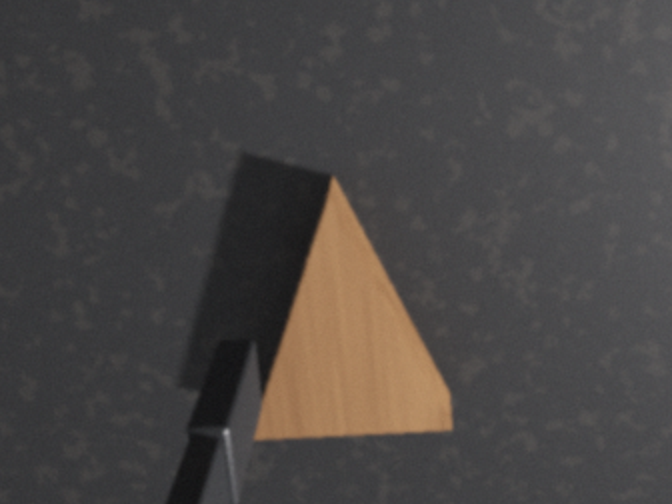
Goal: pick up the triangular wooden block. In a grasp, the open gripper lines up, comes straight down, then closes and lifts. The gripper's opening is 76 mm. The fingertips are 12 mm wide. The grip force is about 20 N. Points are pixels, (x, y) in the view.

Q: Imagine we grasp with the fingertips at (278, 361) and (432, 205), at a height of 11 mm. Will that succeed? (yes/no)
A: no
